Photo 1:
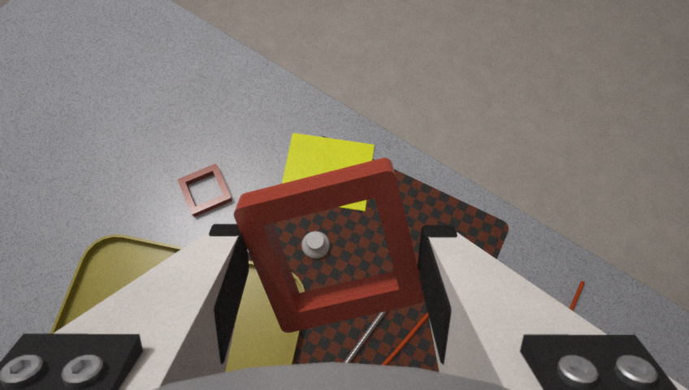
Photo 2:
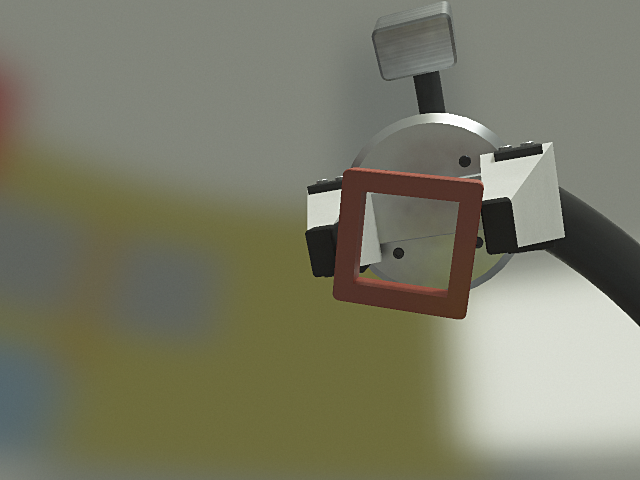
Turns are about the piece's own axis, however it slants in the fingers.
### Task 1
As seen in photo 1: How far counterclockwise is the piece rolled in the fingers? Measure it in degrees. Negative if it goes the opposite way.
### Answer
15.8
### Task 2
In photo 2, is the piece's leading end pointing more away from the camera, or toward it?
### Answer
toward
